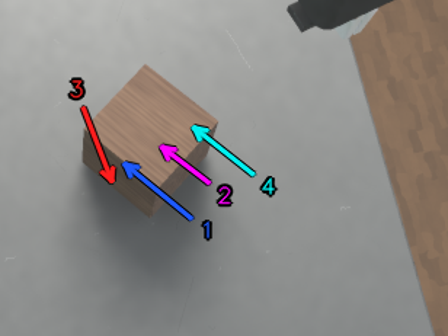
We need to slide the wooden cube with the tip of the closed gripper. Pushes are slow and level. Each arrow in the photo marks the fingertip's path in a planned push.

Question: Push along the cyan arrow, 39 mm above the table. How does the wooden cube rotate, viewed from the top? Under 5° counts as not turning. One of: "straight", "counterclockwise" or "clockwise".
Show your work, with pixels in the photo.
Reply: The push goes from (252, 174) to (194, 127).
In the photo, it goes mostly left.
The center of mass is at (147, 142). Projected to the push's height, it's at (148, 137).
The push's line passes above the center of mass.
Pushing left, above the center of mass, turns it counterclockwise.
Answer: counterclockwise
